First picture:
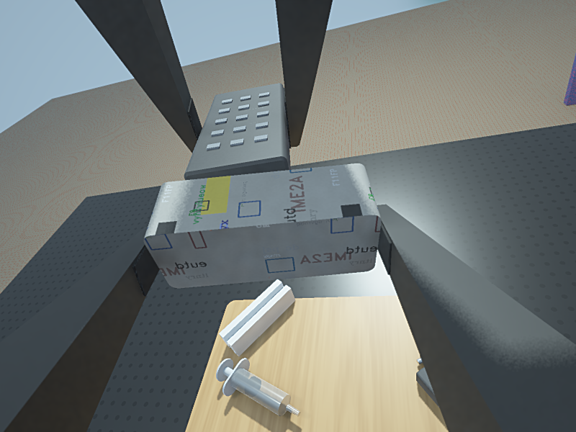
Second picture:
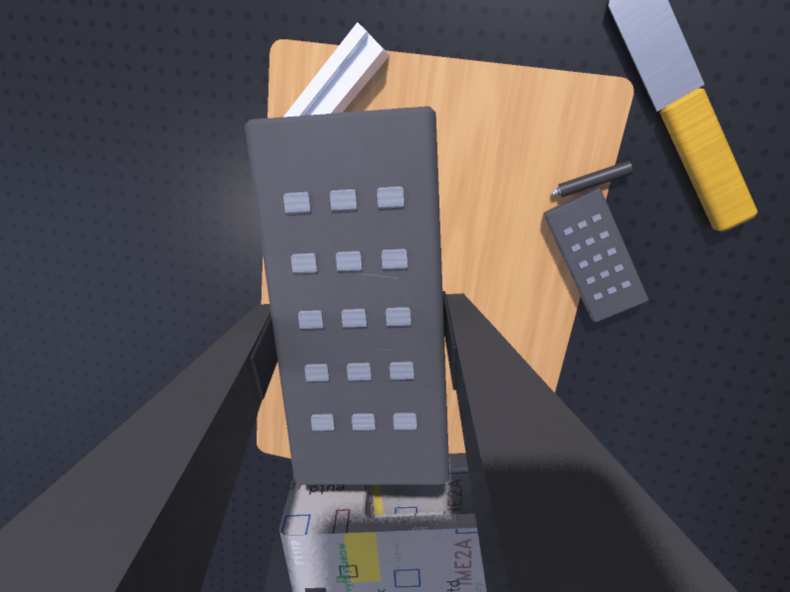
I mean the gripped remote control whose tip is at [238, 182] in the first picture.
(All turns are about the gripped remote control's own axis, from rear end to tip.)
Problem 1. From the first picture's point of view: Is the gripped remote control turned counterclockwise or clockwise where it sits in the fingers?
Counterclockwise
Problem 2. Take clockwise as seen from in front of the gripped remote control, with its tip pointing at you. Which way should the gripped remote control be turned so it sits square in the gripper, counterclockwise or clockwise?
Clockwise
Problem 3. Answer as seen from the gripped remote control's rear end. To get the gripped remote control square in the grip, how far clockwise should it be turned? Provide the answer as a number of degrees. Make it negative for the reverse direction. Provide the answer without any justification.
-4
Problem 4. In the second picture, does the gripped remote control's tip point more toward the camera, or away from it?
Away
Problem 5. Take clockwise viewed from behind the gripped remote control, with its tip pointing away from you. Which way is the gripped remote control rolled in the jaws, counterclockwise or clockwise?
Clockwise
